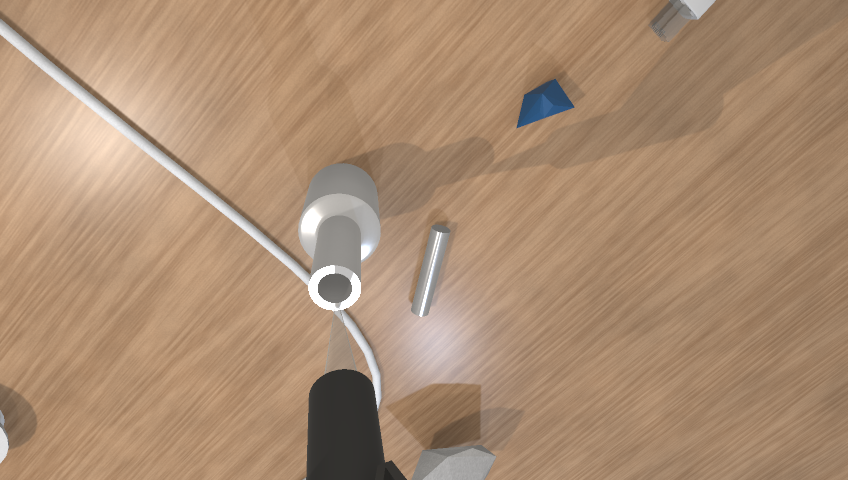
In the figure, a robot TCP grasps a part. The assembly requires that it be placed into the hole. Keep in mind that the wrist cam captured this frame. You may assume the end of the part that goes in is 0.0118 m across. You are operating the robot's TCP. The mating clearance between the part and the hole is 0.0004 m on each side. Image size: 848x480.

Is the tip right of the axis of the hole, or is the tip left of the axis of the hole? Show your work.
Tip at (337, 310), hole at (334, 288)
Gap along the axis ≈ 1.5 mm
Pushed straight in, it lands at (337, 307)
Its miss has a component of 4.1 px right
Scale that way ≈ 2.75 px/mm
Offset = 4.1 / 2.75 = 1.5 mm
=> right
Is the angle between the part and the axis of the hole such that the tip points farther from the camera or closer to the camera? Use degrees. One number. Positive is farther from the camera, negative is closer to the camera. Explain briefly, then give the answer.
If it were straight, the part would be seen about 33° from end-on
It's seen about 31° from end-on
Its rear end leans 33 - 31 = 2° closer to the camera, so its tip points farther from the camera
=> +2
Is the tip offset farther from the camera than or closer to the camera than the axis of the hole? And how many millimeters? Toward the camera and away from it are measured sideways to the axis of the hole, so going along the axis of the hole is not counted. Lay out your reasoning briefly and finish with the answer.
Tip at (337, 310), hole at (334, 288)
Gap along the axis ≈ 1.5 mm
Pushed straight in, it lands at (337, 307)
Its miss has a component of 19.2 px farther from the camera
Scale that way ≈ 2.33 px/mm
Offset = 19.2 / 2.33 = 8.2 mm
=> farther, 8.2 mm
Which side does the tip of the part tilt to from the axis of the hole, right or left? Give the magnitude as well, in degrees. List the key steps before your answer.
Tip at (337, 310)
50 mm back along its center line: (342, 402)
If it were straight, that would be at (330, 407)
The difference has a component of 12.1 px right
At about 3.61 px/mm, that's 12.1 / 3.61 = 3.4 mm
Its rear end leans asin(3.4 / 50) = 4° that way, so its tip points left
=> left, 4°
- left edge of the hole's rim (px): (317, 287)
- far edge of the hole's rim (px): (333, 303)
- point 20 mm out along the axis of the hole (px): (332, 319)
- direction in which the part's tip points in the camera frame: [-0.18, -0.40, 0.90]
